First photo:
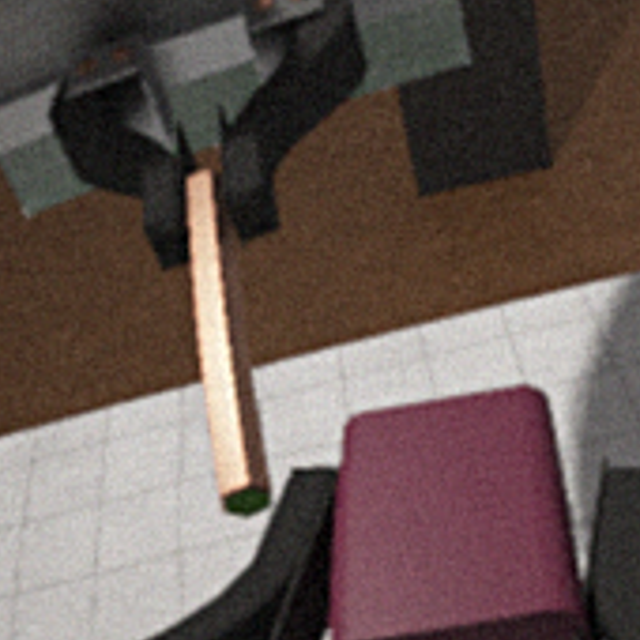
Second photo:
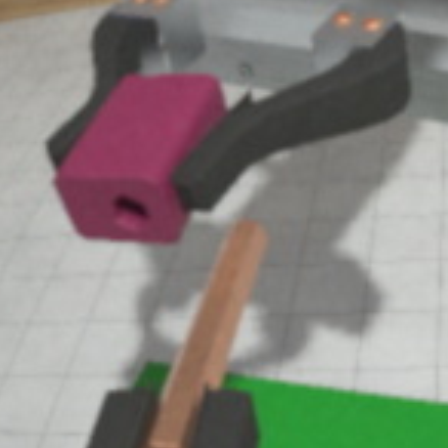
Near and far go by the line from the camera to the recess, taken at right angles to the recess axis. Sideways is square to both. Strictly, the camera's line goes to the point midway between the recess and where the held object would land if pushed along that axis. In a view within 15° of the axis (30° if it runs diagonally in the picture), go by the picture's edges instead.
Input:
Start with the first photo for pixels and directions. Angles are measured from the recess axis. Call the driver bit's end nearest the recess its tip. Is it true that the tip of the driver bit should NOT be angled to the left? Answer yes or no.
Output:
no

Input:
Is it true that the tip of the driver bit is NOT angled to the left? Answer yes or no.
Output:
yes

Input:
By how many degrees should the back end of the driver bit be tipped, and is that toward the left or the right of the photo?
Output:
15°, toward the right.

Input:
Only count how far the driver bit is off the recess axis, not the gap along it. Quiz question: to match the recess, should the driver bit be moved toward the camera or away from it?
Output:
Toward it

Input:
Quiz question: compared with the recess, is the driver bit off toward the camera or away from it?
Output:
Away from it

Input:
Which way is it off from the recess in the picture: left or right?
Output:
Left

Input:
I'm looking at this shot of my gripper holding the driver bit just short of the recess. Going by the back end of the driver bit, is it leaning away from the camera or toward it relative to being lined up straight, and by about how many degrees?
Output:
Toward the camera, 11°
